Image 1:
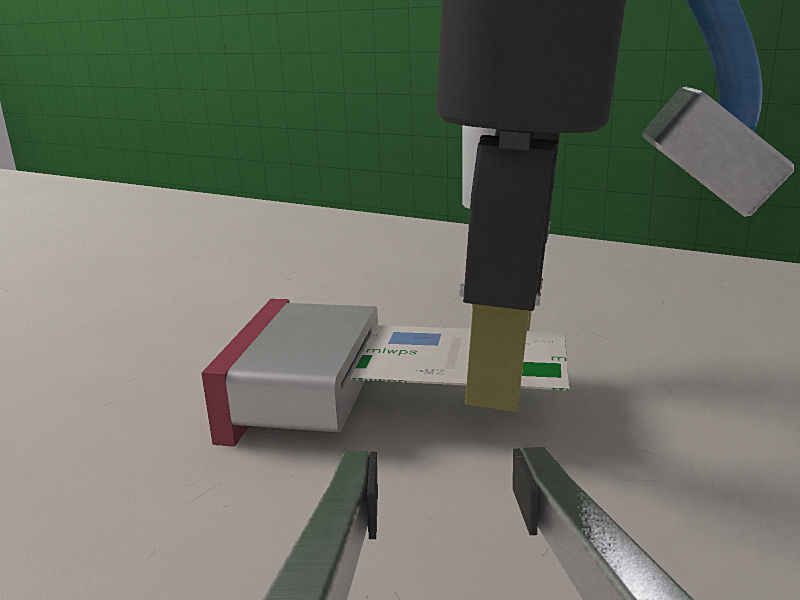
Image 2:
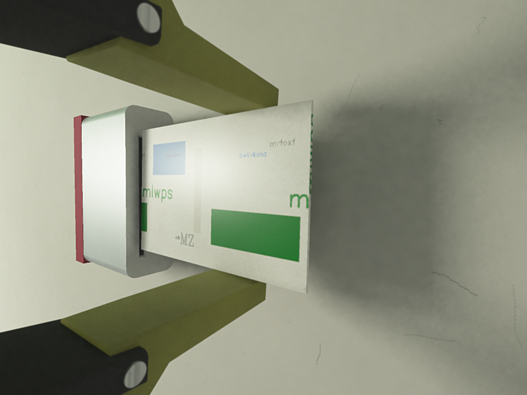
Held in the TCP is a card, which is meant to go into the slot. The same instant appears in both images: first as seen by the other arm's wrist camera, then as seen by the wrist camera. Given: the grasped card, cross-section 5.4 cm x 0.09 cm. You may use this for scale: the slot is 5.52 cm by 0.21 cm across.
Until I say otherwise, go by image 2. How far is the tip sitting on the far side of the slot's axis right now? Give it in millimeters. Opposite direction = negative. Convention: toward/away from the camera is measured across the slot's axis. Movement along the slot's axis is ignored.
-1.4
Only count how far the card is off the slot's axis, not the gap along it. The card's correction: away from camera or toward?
Away from the camera.
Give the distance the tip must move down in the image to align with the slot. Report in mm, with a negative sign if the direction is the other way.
3.1
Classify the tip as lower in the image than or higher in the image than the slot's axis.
higher
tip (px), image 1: (364,350)
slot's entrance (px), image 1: (357,355)
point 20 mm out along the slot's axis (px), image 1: (403,358)
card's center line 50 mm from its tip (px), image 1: (479,355)
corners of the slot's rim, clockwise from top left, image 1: (371,327), (371,331), (342,388), (341,383)
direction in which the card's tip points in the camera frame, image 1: [-0.98, -0.03, 0.18]
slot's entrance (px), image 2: (142,196)
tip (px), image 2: (142,190)
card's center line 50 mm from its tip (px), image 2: (219,193)
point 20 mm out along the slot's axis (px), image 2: (168,198)
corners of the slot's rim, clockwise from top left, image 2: (139,137), (143,137), (144,254), (140,255)
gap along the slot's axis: 2.4 mm
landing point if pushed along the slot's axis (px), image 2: (139,190)
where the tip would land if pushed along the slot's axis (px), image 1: (359,350)
